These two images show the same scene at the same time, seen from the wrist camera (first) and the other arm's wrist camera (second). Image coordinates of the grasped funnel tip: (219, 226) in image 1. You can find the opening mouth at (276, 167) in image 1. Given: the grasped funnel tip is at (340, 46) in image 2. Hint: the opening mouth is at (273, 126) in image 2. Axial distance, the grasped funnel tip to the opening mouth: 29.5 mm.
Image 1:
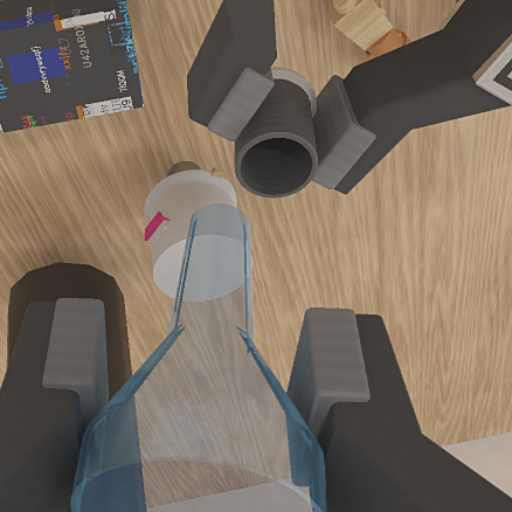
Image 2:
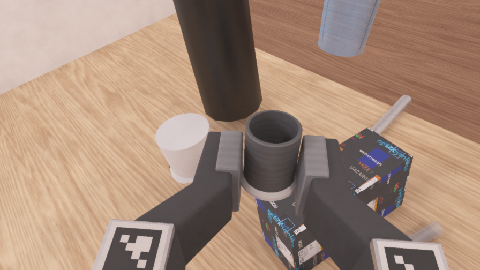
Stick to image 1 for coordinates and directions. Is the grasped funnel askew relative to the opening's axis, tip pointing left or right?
right
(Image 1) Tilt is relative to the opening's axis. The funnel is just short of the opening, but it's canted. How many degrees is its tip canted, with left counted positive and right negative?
-3°
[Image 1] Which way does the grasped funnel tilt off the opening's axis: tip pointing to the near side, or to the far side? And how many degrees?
near side, 1°
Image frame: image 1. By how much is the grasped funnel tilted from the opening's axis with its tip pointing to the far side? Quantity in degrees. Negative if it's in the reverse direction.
-1
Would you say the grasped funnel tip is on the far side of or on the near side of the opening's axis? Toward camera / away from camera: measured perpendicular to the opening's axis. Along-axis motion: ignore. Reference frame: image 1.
near side
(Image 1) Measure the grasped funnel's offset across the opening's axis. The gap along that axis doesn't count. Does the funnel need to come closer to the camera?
No.
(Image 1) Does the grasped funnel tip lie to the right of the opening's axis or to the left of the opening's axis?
left
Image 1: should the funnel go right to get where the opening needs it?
yes
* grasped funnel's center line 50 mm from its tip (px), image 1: (201, 451)
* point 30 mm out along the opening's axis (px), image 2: (282, 40)
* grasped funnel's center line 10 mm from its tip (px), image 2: (349, 8)
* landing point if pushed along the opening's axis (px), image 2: (321, 130)
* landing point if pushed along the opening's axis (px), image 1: (220, 136)
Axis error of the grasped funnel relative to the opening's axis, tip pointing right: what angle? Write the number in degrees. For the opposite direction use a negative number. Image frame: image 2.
-2
